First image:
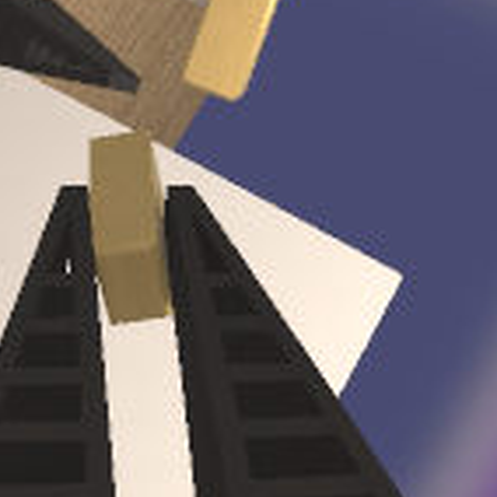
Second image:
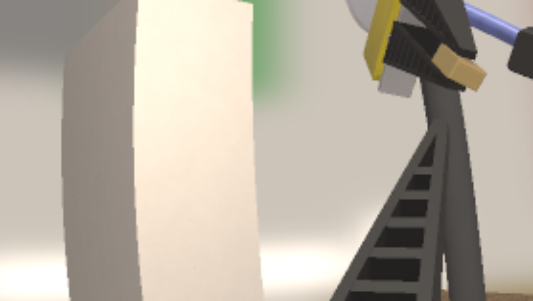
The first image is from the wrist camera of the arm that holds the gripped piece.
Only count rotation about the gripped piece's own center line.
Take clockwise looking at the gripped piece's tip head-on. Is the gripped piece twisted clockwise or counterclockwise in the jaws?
Clockwise

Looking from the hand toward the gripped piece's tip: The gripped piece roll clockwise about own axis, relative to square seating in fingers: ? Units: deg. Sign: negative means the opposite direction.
-14

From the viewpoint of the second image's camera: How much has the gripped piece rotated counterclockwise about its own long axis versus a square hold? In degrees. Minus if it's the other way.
-14
